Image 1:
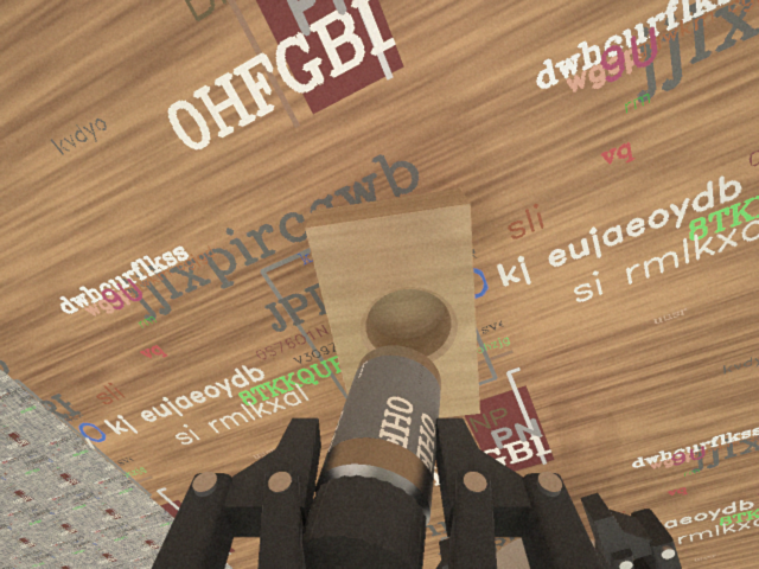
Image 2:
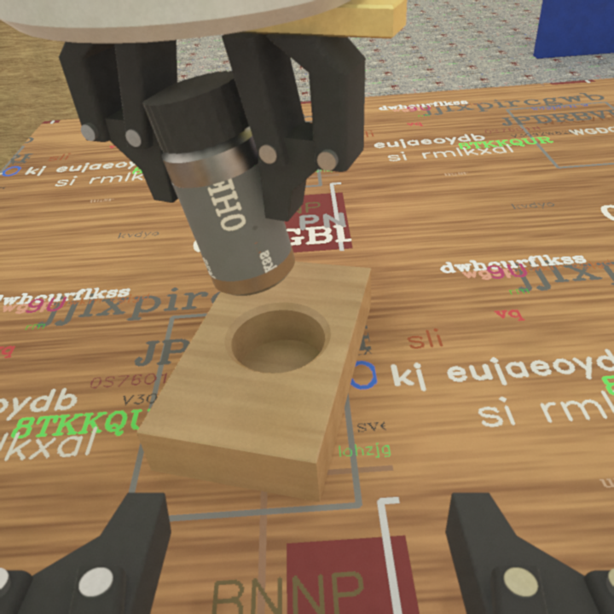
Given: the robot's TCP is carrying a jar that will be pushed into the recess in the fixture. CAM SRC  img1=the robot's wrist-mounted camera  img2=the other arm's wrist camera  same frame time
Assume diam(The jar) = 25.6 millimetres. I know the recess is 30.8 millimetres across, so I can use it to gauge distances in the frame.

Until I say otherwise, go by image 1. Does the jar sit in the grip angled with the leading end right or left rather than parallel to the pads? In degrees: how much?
11 degrees right
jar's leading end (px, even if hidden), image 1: x=399, y=375
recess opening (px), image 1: x=408, y=329
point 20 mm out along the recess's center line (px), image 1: x=413, y=366
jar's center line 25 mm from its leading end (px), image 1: x=385, y=441
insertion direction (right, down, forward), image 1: [0.00, -0.48, 0.88]
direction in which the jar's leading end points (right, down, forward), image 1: [0.19, -0.48, 0.86]
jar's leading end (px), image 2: x=255, y=274
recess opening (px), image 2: x=277, y=335
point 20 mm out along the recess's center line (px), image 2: x=271, y=286
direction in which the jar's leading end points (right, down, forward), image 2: [0.24, 0.80, 0.56]
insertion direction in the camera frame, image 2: [0.06, 0.78, 0.62]
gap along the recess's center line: 23.6 mm
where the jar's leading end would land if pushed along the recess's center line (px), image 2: x=264, y=333
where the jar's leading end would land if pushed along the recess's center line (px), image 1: x=396, y=331
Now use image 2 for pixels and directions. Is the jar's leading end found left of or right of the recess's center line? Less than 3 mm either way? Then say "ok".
left
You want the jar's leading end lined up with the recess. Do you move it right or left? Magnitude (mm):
4.1 mm right
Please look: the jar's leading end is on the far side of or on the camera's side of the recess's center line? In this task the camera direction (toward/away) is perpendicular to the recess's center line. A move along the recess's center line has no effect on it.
far side
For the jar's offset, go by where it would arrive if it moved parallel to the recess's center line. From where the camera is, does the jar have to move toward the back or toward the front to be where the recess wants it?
front
